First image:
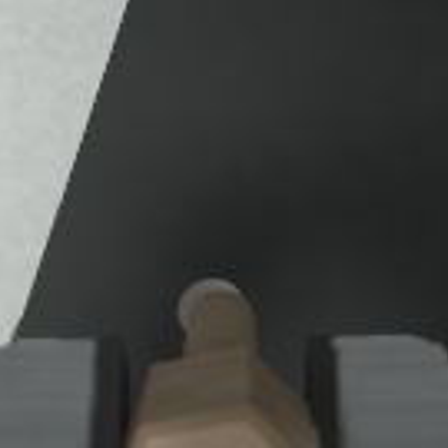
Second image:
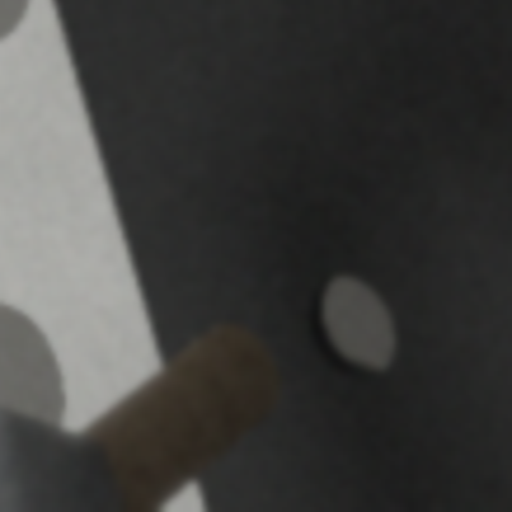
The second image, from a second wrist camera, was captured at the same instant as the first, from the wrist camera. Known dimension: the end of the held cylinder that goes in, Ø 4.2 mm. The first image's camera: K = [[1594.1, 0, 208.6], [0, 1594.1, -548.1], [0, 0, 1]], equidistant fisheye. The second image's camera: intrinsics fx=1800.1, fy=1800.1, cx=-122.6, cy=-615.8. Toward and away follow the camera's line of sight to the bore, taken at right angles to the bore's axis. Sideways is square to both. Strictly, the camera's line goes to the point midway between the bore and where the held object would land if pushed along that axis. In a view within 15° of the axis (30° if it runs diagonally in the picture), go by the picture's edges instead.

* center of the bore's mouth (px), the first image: [212, 311]
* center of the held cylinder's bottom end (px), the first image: [221, 320]
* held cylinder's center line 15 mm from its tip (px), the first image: [219, 381]
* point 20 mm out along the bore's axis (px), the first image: [231, 347]
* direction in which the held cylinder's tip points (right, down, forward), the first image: [0.02, 0.31, 0.95]
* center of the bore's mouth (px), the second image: [350, 327]
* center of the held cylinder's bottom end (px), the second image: [239, 371]
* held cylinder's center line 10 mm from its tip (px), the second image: [123, 467]
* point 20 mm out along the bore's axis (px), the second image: [127, 443]
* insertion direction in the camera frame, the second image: [0.67, 0.14, 0.73]
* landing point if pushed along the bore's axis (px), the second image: [345, 318]
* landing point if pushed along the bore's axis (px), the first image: [212, 305]
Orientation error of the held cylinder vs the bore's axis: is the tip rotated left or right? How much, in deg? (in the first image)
4 degrees right
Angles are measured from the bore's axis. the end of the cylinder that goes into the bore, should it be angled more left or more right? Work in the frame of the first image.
left
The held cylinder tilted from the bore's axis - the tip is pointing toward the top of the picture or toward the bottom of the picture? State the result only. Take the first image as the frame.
up
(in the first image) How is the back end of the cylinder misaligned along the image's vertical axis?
Tilted down
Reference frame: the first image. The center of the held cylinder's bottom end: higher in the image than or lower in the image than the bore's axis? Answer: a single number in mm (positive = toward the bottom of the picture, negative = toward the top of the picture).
-0.5
